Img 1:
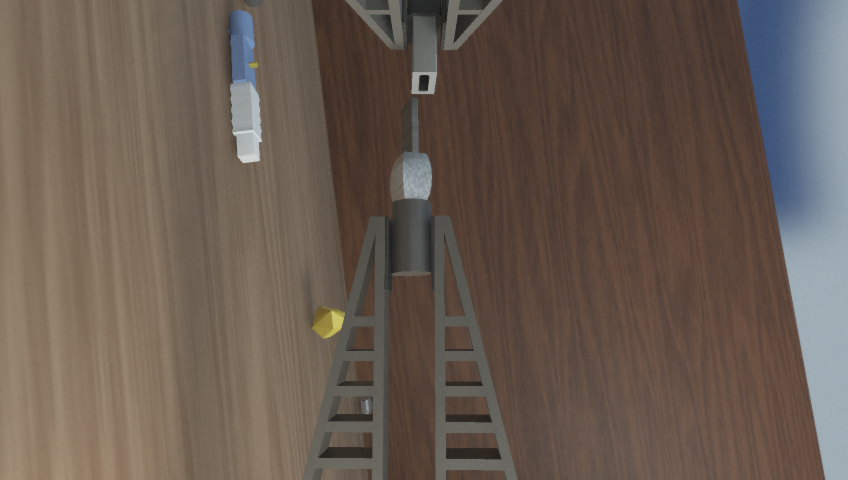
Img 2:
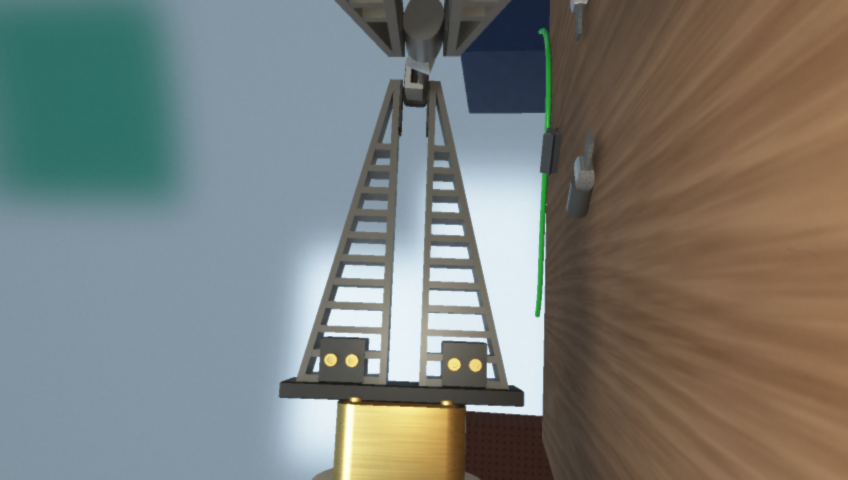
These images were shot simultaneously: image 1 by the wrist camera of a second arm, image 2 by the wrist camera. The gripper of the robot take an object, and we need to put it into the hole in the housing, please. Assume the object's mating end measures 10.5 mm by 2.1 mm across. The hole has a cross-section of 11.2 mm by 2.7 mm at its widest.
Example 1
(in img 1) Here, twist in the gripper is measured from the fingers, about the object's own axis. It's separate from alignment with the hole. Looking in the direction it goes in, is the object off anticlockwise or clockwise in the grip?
clockwise
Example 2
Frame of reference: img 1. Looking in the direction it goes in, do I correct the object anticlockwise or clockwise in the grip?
anticlockwise
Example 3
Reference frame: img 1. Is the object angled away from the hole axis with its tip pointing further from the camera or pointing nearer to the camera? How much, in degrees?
1° further
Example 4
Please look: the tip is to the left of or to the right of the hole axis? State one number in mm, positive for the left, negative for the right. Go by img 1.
4.5
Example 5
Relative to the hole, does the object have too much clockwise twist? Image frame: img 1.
Yes.
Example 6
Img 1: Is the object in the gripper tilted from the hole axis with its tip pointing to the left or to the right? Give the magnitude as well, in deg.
1° left
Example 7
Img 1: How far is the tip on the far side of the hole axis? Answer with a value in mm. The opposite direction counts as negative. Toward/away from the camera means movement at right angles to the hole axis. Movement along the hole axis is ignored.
-3.6
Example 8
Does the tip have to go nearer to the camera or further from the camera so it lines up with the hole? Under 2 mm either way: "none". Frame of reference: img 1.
Further
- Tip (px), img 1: (409, 104)
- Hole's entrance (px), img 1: (423, 83)
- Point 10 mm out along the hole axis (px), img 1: (423, 113)
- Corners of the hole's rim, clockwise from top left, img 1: (420, 75), (428, 75), (427, 91), (418, 90)
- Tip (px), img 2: (425, 71)
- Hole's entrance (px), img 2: (415, 68)
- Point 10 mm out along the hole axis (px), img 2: (414, 60)
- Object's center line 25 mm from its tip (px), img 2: (424, 49)
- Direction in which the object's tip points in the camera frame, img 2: [0.02, 0.00, 1.00]
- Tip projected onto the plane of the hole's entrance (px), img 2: (426, 78)
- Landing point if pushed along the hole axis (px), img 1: (409, 78)
